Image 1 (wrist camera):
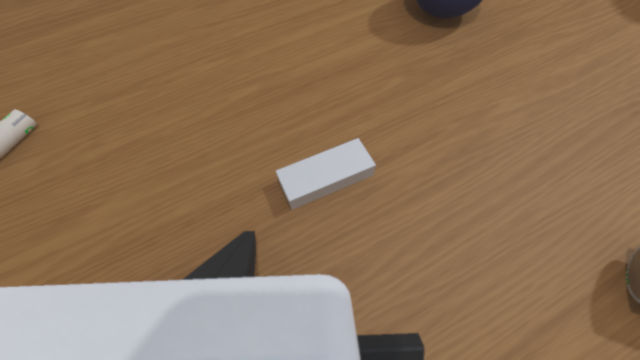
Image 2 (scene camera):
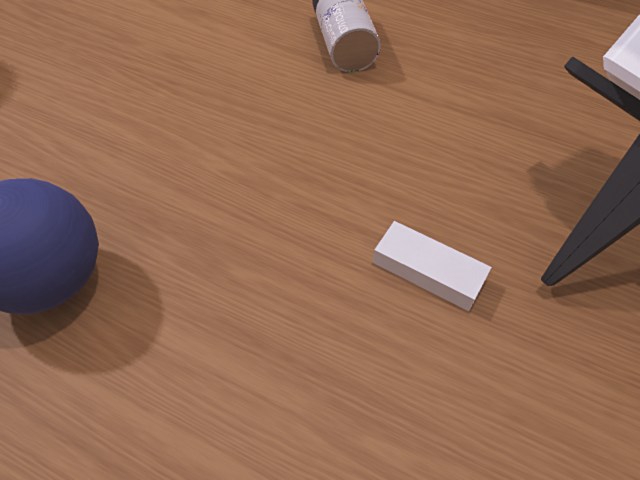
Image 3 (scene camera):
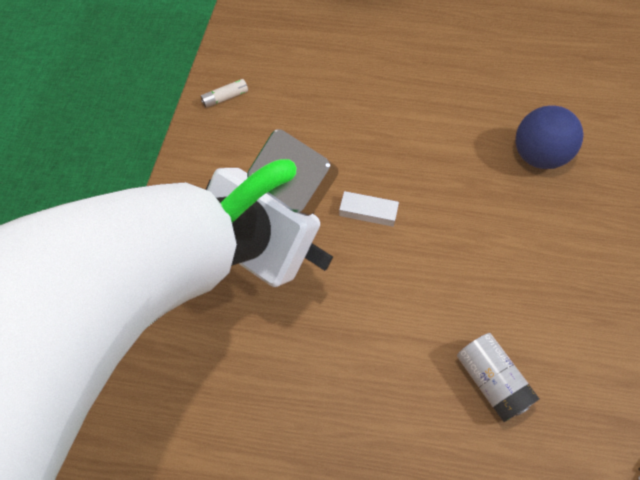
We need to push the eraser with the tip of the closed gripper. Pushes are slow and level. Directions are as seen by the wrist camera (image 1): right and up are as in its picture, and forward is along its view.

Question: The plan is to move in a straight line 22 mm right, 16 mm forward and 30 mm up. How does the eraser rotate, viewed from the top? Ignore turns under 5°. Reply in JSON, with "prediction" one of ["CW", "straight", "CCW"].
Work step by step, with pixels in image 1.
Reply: The push goes from (250, 237) to (295, 179).
In image 1, it goes mostly up.
The center of mass is at (325, 173).
The push's line passes left of the center of mass.
Pushing up, left of the center of mass, turns it clockwise.
Answer: {"prediction": "CW"}

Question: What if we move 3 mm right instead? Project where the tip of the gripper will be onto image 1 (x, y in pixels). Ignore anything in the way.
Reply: (256, 237)

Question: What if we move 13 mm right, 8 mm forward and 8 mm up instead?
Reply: (277, 219)

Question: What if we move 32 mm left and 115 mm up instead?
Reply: (189, 16)

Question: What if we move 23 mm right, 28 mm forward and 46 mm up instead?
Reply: (299, 153)
